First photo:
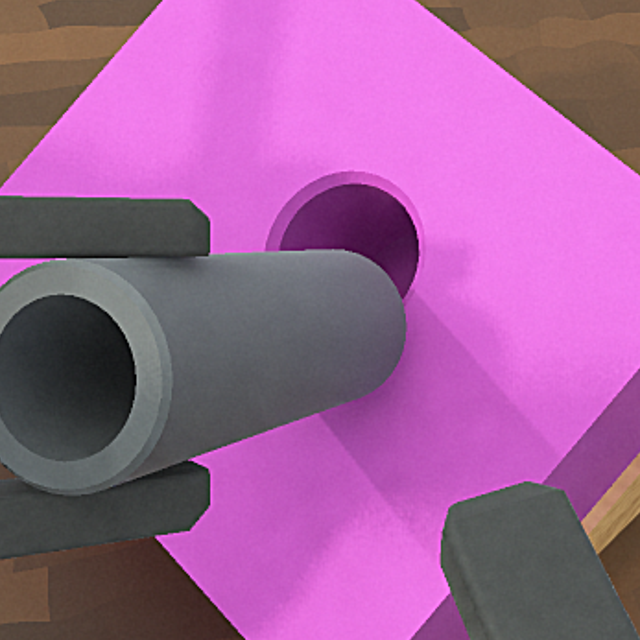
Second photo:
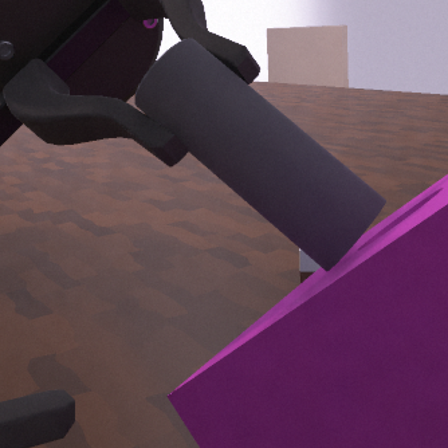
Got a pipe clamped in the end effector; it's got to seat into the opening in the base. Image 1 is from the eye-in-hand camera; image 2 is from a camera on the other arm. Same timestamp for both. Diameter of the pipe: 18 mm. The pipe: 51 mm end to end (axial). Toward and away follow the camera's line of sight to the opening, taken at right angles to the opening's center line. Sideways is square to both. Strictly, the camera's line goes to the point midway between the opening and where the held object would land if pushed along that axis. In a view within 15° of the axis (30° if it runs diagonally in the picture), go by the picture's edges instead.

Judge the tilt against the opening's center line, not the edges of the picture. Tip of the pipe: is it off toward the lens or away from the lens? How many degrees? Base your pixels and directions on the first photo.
Away from the lens, 5.6°
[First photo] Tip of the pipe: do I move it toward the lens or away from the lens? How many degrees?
Toward the lens, 5.6°
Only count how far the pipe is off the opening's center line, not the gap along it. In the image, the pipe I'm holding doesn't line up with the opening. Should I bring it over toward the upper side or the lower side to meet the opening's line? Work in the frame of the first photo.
upper
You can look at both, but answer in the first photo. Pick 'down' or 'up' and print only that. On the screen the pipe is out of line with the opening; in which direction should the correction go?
up
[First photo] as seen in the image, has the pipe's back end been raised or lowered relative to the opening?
it's been lowered.
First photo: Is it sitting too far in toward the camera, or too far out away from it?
Too far in toward the camera
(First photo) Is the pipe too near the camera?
Yes
